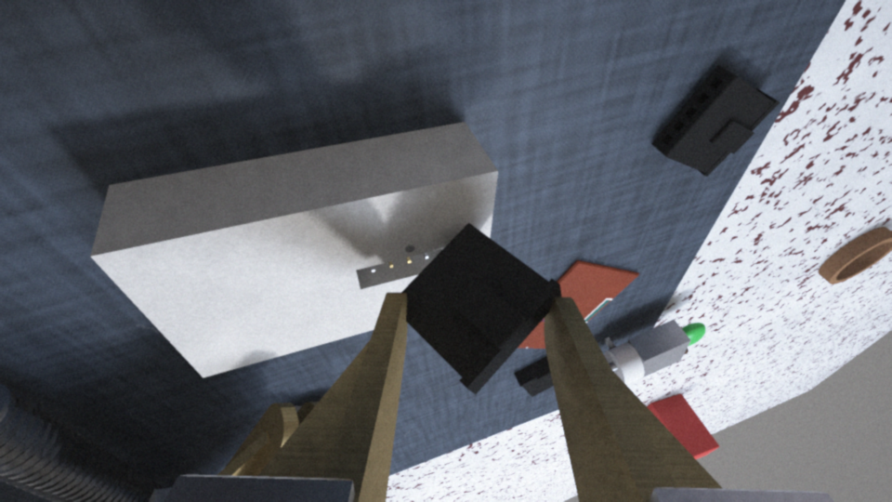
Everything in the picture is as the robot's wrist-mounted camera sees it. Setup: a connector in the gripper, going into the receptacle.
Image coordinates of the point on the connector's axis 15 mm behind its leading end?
(483, 311)

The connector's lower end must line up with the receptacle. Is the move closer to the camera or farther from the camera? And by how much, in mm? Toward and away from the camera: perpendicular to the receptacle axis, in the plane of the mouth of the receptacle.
2 mm farther

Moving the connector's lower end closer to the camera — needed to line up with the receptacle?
no

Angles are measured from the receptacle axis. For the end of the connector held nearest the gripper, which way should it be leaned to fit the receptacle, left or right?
left

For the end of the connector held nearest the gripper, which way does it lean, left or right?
right

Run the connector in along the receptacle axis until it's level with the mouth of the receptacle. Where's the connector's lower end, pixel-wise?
(427, 252)

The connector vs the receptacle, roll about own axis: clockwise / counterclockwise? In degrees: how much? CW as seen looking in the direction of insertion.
22 degrees counterclockwise

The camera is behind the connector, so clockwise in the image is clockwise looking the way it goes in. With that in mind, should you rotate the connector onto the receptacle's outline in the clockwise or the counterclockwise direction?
Rotate it in the clockwise direction.

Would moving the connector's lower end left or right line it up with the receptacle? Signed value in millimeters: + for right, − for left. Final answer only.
-5

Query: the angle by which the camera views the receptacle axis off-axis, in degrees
51

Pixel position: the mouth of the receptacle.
(411, 266)

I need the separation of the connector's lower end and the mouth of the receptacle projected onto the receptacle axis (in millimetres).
5

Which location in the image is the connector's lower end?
(434, 268)

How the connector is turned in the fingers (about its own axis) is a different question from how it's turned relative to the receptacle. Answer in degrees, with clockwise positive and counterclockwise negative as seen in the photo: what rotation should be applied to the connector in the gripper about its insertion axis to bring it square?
+23°
